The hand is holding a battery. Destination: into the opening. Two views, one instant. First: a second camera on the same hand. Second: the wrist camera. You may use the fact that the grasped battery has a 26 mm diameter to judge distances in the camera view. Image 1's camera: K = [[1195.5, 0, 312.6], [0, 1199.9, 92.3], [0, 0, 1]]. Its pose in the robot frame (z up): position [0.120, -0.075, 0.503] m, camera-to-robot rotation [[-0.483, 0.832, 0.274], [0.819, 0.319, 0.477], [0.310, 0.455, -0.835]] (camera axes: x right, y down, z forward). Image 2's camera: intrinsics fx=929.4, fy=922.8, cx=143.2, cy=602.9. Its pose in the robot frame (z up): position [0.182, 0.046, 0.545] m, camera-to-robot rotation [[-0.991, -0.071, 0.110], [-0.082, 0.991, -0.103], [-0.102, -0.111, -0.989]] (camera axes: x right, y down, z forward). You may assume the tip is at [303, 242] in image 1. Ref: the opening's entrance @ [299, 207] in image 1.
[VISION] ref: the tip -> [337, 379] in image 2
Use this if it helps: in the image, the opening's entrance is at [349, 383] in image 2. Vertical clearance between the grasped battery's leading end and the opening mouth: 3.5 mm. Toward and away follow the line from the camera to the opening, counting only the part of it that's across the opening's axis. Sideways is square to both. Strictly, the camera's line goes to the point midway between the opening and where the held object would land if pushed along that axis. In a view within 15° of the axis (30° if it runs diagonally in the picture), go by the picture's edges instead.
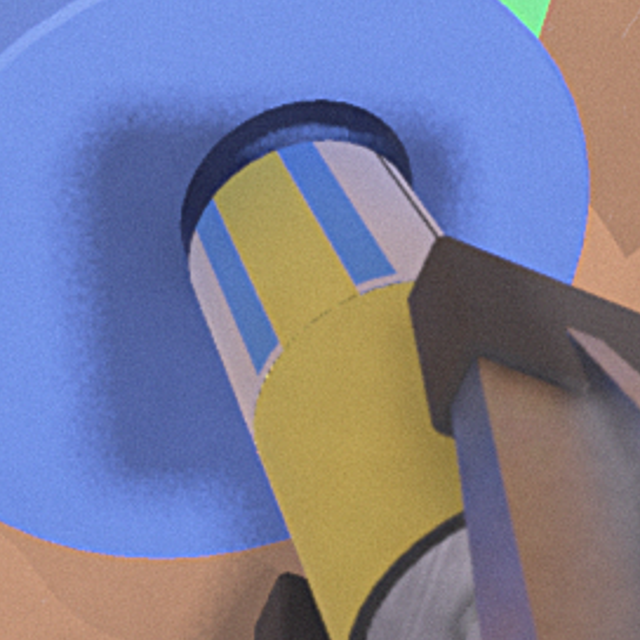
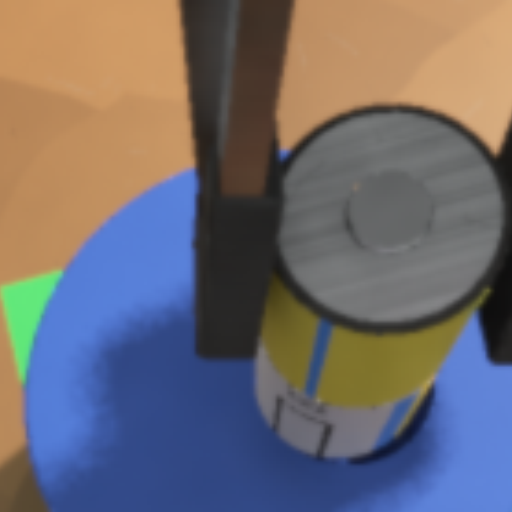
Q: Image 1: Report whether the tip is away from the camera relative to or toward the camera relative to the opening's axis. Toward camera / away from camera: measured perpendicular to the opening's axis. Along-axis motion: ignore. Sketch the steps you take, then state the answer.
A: Image 1: tip at [303, 242], opening at [299, 207]
Image 2: tip at [337, 379], opening at [349, 383]
Let g be the gap along the axis, d the offset away from image 1's camera, and s the offset to the right in image 1
s ≈ -1.4 mm
In image 1 it looks 3.5 mm out along the axis: 0.61 g + 0.79 d + 0.01 s = 3.5
In image 2 it looks 0.2 mm out along the axis: 0.35 g - 0.87 d - 0.35 s = 0.2
Solving: g = 3.5 mm, d = 1.7 mm
Answer: away
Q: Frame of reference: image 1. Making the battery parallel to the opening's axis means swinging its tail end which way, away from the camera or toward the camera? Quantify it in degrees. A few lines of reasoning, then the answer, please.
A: Tip at [303, 242]
30 mm back along its center line: [407, 430]
If it were straight, that would be at [405, 431]
The difference has a component of 0.8 px away from the camera
At about 7.65 px/mm, that's 0.8 / 7.65 = 0.1 mm
Its tail end leans asin(0.1 / 30) = 0° that way
Answer: 0°
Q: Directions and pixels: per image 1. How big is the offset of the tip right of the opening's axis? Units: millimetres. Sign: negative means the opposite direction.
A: -1.4
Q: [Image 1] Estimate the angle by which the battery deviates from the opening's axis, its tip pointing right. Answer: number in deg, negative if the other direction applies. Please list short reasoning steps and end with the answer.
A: Tip at [303, 242]
30 mm back along its center line: [407, 430]
If it were straight, that would be at [405, 431]
The difference has a component of 1.7 px right
At about 11.24 px/mm, that's 1.7 / 11.24 = 0.2 mm
Its tail end leans asin(0.2 / 30) = 0° that way
Answer: 0
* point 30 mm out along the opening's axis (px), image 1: [398, 385]
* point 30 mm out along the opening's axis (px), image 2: [376, 304]
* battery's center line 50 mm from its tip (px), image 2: [387, 216]
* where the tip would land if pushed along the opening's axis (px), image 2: [335, 386]
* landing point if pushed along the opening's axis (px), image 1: [294, 225]
